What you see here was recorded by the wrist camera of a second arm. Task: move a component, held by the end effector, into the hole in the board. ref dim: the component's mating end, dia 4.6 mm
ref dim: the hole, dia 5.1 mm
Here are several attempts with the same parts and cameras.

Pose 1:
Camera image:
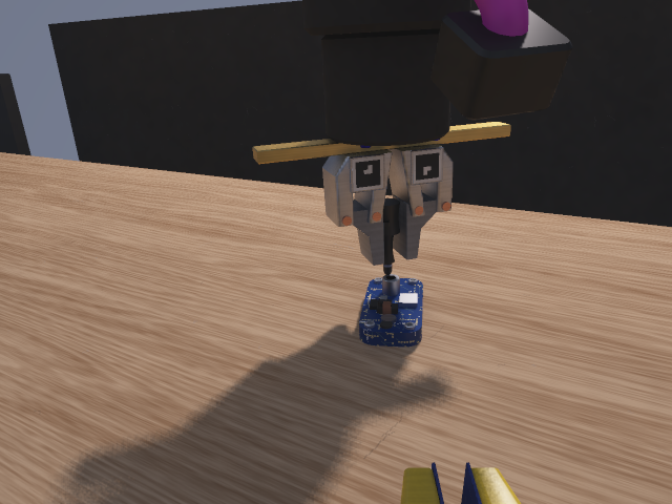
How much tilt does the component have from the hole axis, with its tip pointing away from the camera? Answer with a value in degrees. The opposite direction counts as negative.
0
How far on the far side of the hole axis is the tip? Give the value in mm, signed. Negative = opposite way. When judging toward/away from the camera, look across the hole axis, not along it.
3.7
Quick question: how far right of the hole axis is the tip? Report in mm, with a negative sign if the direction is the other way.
-1.7
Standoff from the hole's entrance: 0.4 mm

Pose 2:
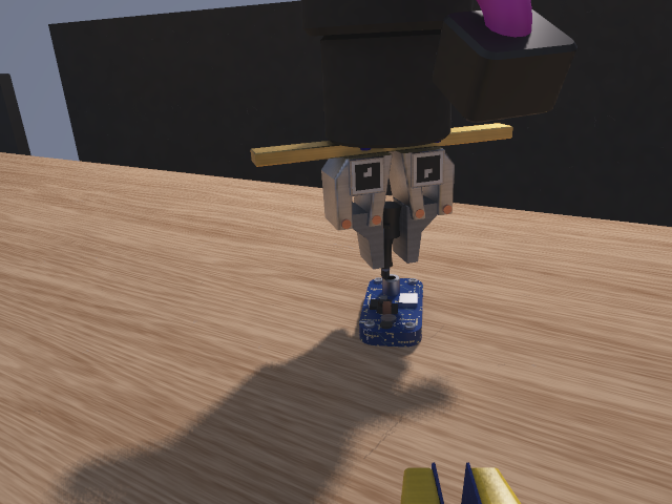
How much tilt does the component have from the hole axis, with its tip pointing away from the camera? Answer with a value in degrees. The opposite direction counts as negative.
-1
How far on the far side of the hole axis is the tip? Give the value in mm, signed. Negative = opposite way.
-1.1
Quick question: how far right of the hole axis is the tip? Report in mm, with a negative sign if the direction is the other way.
-3.1
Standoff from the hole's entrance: 0.2 mm

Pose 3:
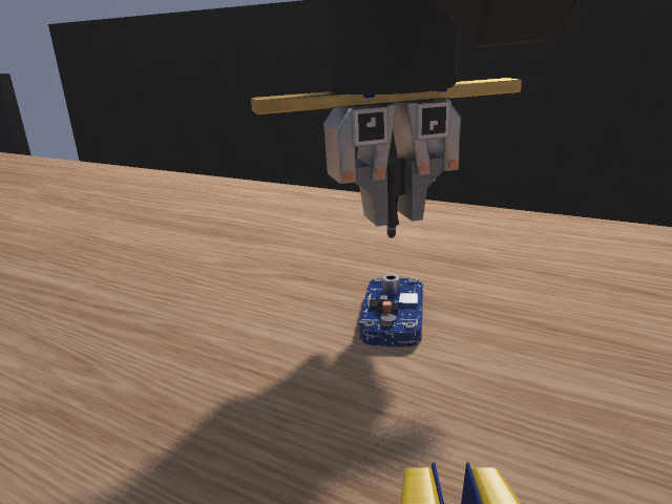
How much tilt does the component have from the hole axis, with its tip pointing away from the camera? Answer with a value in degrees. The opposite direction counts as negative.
3
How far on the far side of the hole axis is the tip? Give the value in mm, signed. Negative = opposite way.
1.5
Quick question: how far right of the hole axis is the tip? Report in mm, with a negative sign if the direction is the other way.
0.5
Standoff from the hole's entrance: 22.3 mm
